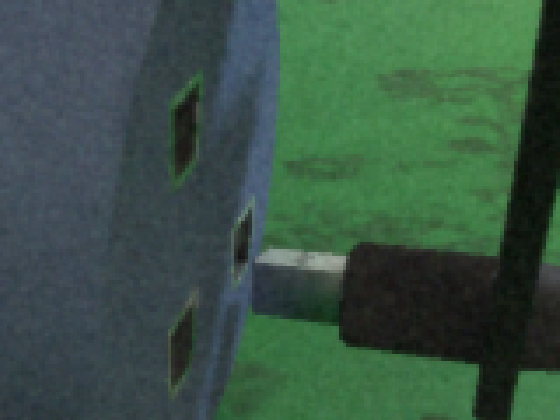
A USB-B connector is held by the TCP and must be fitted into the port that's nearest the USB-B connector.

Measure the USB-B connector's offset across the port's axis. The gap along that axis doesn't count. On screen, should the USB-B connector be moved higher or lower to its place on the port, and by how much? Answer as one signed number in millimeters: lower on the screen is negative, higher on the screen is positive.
+4.2 mm
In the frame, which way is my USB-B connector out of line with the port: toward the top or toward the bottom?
bottom
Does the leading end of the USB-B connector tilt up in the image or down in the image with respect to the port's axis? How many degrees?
Down, 2°
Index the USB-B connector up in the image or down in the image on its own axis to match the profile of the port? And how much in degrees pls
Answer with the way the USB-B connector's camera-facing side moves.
Down, 13°
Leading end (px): [259, 281]
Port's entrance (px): [242, 245]
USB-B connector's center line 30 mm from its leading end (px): [496, 311]
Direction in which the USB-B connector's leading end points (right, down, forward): [-0.92, -0.13, 0.36]
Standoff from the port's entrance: 2.5 mm
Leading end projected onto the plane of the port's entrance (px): [240, 278]
